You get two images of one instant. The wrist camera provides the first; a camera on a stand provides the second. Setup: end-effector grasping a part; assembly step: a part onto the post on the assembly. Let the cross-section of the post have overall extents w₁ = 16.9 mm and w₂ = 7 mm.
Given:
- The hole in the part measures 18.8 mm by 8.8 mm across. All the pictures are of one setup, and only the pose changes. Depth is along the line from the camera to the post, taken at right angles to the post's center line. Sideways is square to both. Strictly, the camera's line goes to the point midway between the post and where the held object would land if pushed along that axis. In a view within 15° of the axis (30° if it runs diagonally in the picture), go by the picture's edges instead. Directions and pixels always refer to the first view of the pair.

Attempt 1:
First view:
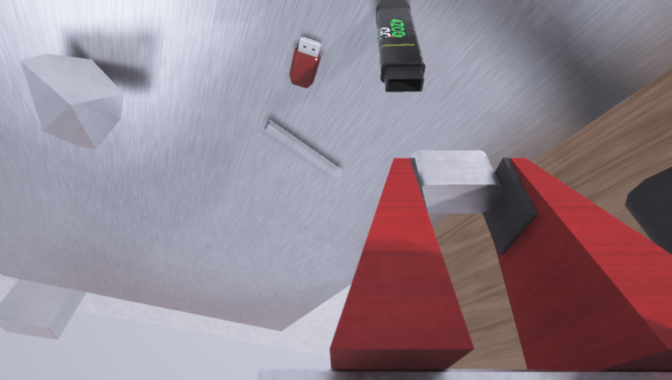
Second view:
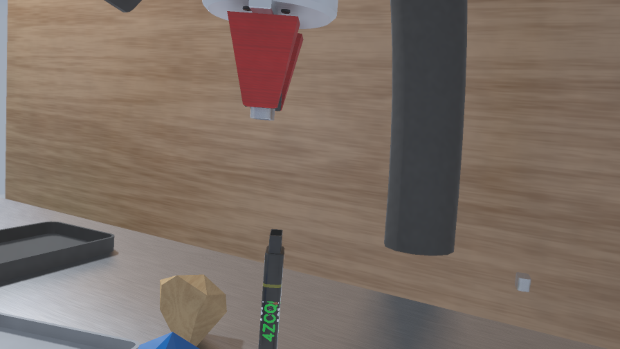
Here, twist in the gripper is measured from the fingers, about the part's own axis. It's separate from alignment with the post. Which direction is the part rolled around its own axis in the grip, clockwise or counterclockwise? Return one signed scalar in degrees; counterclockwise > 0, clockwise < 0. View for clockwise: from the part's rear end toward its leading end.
0
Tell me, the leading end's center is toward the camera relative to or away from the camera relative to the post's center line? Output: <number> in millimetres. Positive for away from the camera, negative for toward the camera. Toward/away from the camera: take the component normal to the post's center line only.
-11
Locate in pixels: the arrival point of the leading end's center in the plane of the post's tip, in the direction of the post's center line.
(417, 57)

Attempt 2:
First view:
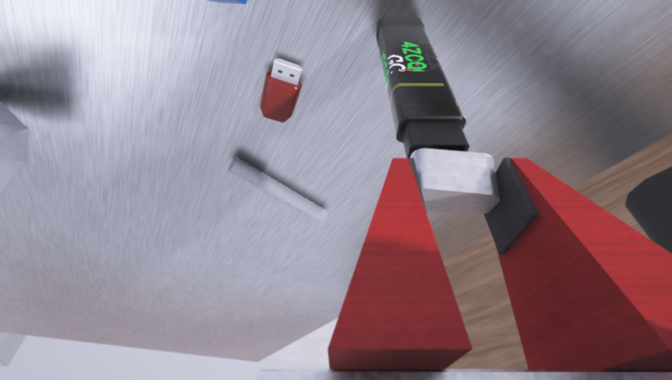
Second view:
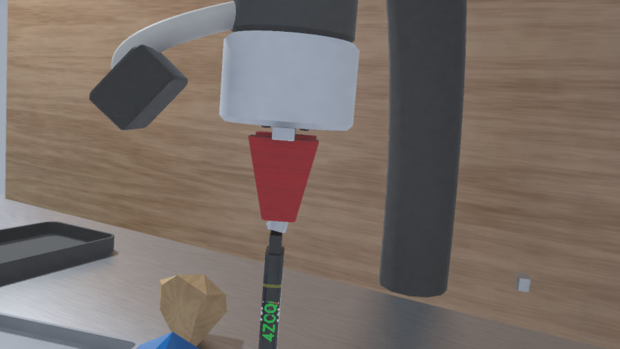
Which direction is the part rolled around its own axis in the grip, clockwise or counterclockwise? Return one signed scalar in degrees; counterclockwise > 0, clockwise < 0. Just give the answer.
1
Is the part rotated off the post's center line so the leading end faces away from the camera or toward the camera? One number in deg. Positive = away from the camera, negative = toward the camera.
-7
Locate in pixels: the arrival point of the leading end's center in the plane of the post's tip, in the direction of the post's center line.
(445, 153)
